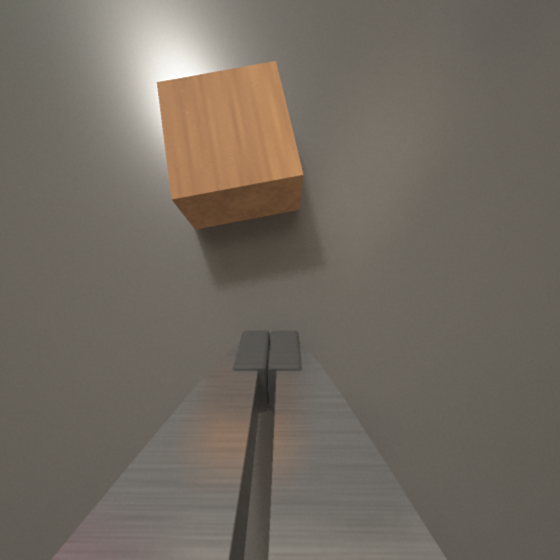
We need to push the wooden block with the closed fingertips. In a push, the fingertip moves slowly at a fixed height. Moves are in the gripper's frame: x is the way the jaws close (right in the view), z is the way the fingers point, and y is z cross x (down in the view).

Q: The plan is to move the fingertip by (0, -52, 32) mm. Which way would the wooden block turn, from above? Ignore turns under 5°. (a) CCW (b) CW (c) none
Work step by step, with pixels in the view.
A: The push goes from (270, 350) to (272, 167).
In the view, it goes mostly up.
The center of mass is at (232, 150).
The push's line passes right of the center of mass.
Pushing up, right of the center of mass, turns it counterclockwise.
Answer: a

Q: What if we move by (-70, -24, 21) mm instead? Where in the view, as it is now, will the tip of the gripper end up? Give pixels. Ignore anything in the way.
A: (67, 255)
